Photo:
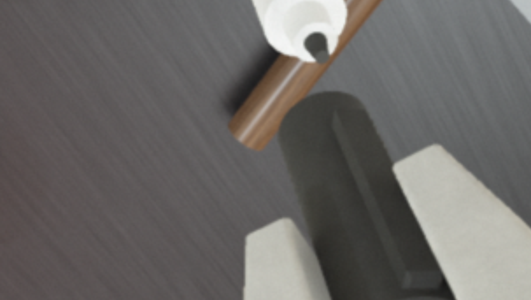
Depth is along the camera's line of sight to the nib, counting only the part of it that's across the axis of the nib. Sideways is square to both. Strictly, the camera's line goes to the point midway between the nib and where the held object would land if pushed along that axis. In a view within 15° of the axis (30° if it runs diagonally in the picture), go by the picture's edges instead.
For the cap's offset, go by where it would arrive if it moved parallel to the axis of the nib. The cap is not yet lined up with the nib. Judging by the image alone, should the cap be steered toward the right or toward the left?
Toward the right
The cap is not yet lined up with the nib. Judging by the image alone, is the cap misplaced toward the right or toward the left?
Toward the left
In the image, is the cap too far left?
Yes
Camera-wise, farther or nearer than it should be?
Nearer
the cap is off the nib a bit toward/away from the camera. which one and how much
toward, 5.0 mm
